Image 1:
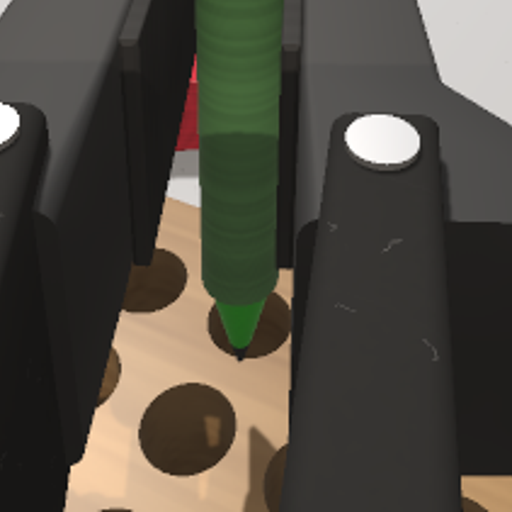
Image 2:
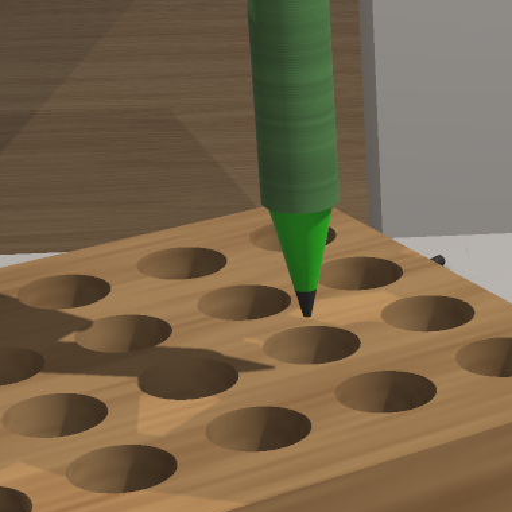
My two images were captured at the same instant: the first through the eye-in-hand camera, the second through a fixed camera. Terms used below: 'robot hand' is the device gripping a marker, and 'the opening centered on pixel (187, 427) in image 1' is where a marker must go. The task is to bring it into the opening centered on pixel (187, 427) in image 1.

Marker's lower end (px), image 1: [240, 358]
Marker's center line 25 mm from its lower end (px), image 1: [240, 235]
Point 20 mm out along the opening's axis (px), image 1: [184, 334]
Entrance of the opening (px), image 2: [312, 344]
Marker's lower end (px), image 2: [307, 316]
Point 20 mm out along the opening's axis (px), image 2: [304, 219]
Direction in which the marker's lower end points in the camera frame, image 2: [-0.01, 0.88, 0.47]
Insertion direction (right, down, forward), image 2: [-0.01, 0.88, 0.47]
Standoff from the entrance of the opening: 9 mm
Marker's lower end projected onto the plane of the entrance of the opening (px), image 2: [310, 369]
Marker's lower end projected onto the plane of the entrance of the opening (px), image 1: [240, 396]

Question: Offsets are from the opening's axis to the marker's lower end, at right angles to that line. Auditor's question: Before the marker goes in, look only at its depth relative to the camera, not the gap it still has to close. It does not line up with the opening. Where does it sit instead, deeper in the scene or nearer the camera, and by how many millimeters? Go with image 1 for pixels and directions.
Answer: Deeper in the scene, 4 mm

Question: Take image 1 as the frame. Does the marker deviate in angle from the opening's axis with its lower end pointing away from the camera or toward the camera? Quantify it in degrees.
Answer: 0°

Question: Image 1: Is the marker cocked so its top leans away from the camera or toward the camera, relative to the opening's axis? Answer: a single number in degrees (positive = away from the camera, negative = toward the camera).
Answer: 0

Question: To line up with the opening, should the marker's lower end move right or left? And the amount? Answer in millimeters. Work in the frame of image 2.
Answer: 0 mm
